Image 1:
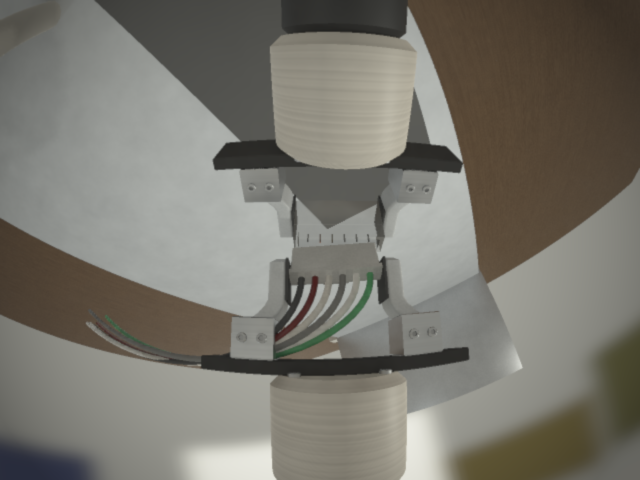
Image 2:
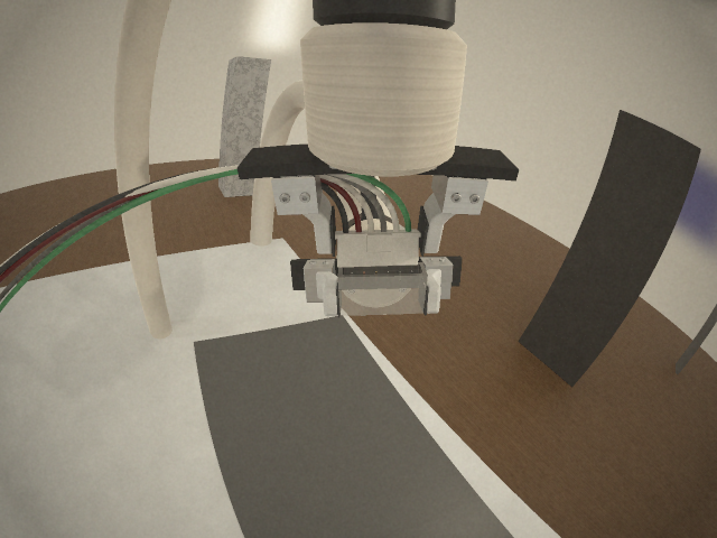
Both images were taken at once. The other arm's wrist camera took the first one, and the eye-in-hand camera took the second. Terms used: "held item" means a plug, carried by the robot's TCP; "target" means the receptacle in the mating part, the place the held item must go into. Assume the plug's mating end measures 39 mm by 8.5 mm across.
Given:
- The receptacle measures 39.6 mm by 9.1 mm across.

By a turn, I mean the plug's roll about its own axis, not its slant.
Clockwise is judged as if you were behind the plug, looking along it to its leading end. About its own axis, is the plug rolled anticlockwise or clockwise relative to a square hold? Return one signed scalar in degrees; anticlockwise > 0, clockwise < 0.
4.5

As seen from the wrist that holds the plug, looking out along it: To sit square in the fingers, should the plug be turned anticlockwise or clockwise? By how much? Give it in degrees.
Clockwise, 4.5°

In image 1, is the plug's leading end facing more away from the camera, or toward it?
Away

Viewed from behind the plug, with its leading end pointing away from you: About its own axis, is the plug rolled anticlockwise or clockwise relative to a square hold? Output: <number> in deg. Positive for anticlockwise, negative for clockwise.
4.5

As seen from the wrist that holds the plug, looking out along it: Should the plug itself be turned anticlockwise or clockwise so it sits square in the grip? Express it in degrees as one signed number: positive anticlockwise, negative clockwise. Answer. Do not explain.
-4.5
